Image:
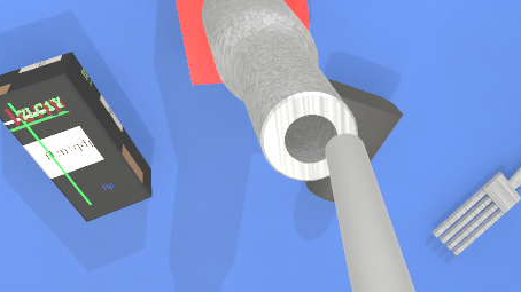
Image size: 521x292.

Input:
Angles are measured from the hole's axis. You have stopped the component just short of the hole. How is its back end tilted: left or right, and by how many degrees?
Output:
Left, 9°
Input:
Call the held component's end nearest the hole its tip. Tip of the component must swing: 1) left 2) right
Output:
1
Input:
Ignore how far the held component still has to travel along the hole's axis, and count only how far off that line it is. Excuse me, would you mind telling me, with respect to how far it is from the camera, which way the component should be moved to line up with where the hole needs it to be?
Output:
Farther from the camera
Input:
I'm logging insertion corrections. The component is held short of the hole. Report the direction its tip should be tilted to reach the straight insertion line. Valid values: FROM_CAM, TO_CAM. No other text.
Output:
FROM_CAM
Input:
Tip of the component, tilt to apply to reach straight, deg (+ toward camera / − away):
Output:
-2°
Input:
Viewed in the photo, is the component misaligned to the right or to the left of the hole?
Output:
Right
